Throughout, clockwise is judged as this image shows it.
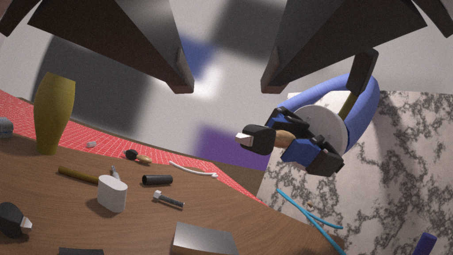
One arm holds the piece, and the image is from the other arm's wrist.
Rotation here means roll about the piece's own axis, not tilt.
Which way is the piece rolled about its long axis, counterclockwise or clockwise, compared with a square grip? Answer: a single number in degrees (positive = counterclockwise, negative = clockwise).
27.2
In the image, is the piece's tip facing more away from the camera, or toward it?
toward
